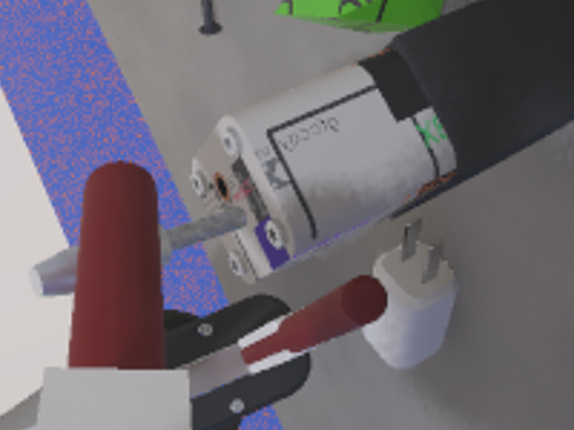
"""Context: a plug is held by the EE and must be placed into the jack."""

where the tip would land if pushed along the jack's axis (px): (282, 198)
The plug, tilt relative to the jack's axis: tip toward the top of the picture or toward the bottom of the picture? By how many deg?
down, 5 deg
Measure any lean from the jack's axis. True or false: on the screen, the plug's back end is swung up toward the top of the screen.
True
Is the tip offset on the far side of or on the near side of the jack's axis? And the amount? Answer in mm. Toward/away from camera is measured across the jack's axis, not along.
near side, 26.6 mm
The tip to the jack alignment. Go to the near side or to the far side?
far side
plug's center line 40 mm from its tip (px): (44, 279)
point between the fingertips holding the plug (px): (119, 242)
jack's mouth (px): (222, 187)
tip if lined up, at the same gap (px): (186, 202)
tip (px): (242, 216)
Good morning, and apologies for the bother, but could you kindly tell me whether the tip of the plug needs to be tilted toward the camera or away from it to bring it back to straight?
Toward
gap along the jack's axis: 8.7 mm
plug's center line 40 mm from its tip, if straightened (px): (40, 301)
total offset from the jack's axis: 27.4 mm
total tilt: 12 deg
